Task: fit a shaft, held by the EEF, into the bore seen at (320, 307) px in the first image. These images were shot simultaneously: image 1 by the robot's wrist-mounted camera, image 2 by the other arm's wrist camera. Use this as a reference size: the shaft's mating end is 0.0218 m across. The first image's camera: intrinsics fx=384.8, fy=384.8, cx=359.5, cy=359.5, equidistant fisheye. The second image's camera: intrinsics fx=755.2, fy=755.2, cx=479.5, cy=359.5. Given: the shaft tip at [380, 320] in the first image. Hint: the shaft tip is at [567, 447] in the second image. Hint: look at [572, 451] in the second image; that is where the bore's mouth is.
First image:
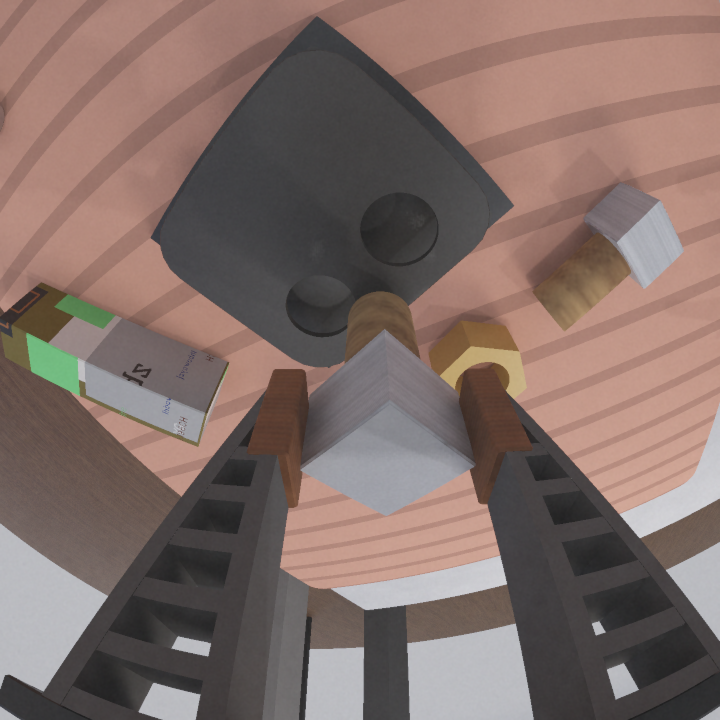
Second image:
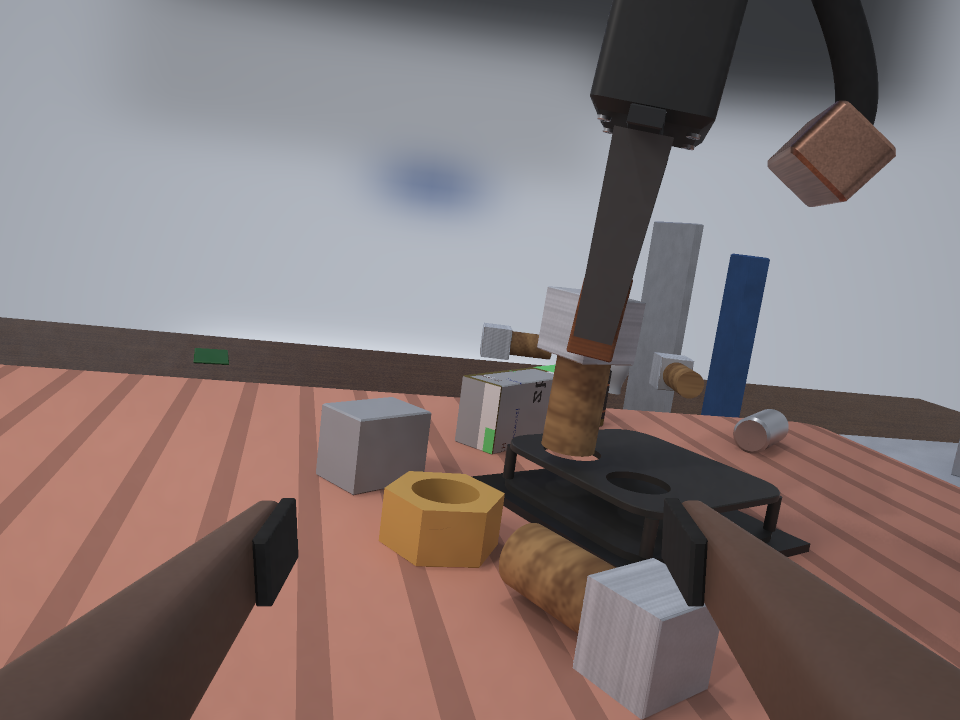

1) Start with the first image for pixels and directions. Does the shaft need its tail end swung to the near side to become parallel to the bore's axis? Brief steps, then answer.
If it were straight, the shaft would be seen about 31° from end-on
It's seen about 29° from end-on
Its tail end leans 31 - 29 = 2° to the near side, so its leading end points to the far side
=> No
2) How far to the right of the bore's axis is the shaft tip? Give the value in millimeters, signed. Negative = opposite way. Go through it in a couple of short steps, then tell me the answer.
Leading end at [380, 320], bore at [320, 307]
Gap along the axis ≈ 7.2 mm
Pushed straight in, it lands at [379, 310]
Its miss has a component of 58.9 px right
Scale that way ≈ 2.81 px/mm
Offset = 58.9 / 2.81 = 21.0 mm
=> 21.0
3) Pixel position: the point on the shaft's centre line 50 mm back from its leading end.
[385, 424]
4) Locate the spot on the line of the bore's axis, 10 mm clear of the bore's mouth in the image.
[317, 322]
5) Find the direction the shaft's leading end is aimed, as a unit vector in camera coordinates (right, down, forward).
[0.01, -0.58, 0.82]
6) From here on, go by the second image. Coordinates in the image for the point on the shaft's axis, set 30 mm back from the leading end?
[581, 376]
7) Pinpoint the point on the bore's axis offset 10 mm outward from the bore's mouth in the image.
[575, 429]
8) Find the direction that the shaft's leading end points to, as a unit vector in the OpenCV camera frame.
[-0.16, 0.97, 0.18]
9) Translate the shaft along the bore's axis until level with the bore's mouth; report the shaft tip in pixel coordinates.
[565, 464]
